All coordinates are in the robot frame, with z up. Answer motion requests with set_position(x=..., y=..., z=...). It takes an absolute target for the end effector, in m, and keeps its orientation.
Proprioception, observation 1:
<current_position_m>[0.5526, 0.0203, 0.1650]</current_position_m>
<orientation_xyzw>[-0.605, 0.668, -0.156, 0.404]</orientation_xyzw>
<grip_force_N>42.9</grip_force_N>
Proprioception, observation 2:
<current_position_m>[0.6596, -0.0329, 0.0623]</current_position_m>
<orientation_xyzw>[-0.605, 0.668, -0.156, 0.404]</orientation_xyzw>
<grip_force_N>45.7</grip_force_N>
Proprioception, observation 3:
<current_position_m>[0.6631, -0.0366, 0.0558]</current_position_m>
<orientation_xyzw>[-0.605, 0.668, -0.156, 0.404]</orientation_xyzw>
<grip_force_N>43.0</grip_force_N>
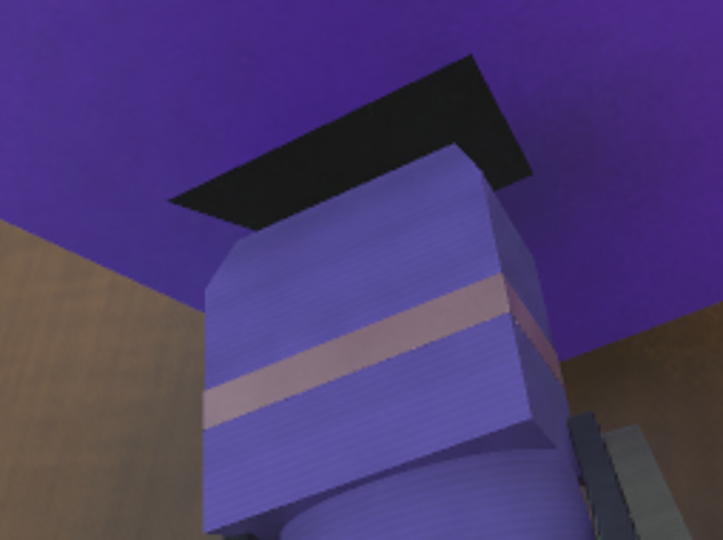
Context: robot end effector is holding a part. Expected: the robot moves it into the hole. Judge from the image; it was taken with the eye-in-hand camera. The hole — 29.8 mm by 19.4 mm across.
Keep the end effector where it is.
set_position(x=0.6631, y=-0.0366, z=0.0558)
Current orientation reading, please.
[-0.605, 0.668, -0.156, 0.404]
